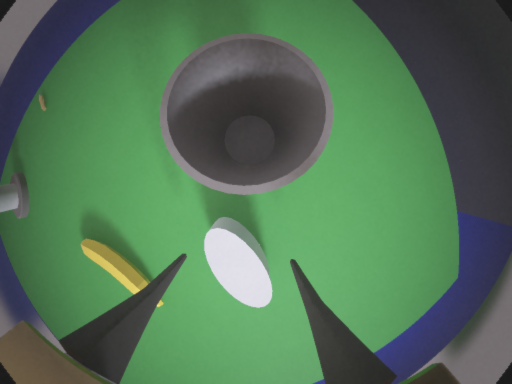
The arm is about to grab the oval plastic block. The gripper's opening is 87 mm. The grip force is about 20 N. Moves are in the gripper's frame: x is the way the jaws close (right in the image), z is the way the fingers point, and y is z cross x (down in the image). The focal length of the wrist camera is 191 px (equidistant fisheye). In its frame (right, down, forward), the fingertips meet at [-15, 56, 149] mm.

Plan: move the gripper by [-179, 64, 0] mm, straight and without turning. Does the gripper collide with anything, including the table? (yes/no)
yes

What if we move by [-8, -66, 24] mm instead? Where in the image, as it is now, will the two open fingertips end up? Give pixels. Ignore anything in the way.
[185, 176] and [282, 179]

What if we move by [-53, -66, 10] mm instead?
[135, 175] and [228, 178]
